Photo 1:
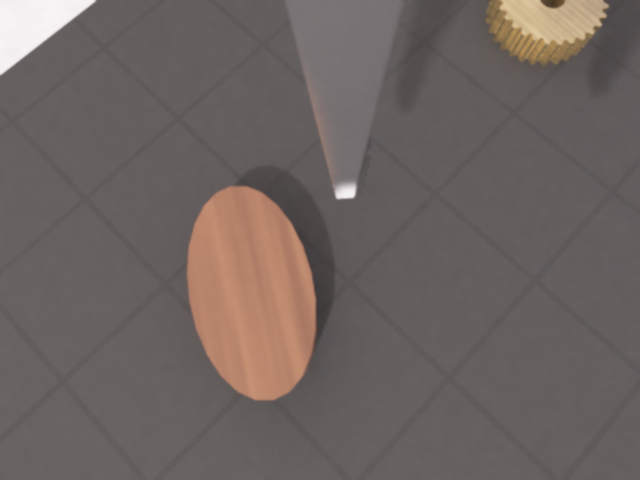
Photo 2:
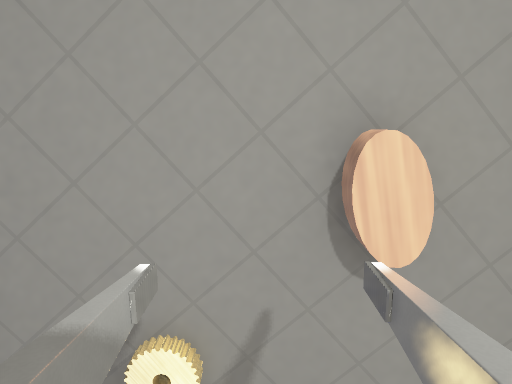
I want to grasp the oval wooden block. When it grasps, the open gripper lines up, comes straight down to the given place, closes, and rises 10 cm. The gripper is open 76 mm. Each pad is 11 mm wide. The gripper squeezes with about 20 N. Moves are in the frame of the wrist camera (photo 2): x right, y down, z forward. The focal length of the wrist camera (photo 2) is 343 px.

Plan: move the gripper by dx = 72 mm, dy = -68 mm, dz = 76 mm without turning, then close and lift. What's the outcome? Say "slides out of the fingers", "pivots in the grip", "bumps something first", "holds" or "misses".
slides out of the fingers

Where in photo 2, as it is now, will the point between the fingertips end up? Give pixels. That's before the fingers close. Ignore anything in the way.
(379, 128)

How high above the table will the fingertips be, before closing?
3 mm

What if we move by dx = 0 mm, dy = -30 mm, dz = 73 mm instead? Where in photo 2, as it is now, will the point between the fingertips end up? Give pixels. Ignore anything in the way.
(258, 193)

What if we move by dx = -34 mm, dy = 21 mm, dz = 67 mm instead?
(198, 283)

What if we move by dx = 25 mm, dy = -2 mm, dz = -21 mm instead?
(343, 284)

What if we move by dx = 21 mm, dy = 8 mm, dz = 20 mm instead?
(309, 282)

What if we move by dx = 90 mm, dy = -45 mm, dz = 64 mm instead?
(420, 166)

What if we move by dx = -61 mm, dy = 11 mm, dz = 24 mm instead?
(119, 287)

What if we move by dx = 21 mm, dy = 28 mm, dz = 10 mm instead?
(313, 338)

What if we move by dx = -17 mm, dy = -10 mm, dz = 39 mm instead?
(224, 236)
